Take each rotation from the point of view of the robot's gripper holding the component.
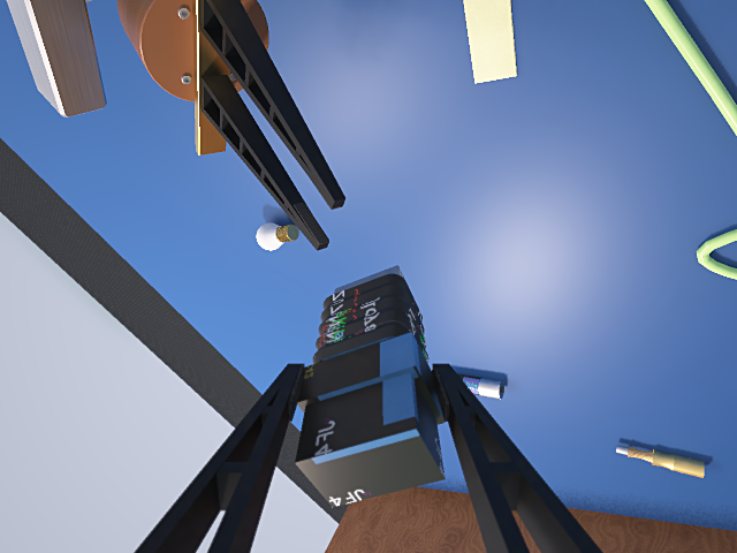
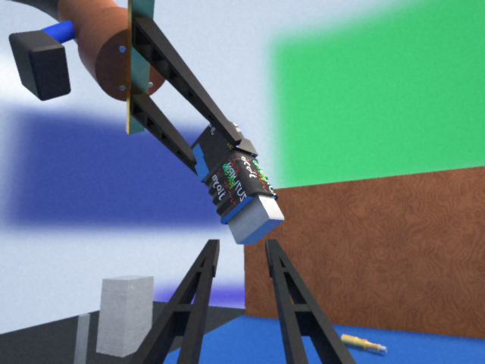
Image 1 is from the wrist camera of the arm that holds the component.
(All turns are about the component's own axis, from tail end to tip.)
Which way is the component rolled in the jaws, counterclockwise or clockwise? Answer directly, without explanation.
counterclockwise
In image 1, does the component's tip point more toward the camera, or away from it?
away
